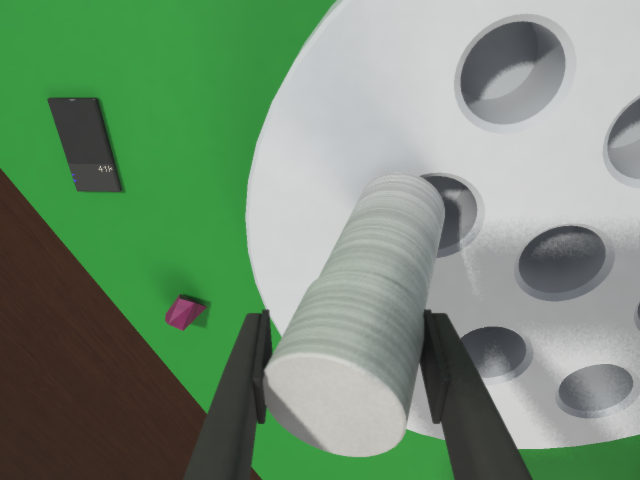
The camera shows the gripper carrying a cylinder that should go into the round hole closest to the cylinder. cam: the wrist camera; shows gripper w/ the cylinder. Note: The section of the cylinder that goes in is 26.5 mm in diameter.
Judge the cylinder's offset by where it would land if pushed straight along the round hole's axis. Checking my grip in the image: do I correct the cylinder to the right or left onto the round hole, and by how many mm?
Right, 10 mm

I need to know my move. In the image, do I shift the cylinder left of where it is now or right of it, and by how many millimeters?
Right of it, 10 mm

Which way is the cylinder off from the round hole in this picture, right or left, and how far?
Left, 10 mm

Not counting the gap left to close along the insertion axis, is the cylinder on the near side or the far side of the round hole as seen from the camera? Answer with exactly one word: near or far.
near

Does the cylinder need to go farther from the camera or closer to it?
Farther from the camera, by 6 mm.

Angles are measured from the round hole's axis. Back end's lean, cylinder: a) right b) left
b
